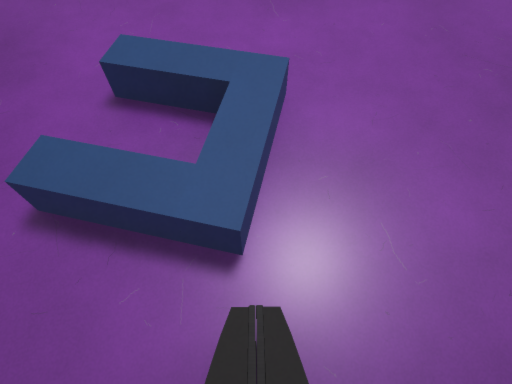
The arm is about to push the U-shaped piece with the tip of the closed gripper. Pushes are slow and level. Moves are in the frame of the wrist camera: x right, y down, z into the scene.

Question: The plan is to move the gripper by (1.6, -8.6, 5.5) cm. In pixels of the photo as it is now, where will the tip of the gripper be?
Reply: (292, 84)

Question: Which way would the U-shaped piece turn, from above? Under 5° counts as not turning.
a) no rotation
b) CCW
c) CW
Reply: a

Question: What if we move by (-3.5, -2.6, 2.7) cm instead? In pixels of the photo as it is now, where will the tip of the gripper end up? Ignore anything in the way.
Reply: (160, 224)

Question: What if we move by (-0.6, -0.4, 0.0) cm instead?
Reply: (232, 312)

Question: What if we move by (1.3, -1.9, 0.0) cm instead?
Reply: (302, 258)

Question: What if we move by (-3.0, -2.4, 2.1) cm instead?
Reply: (167, 232)
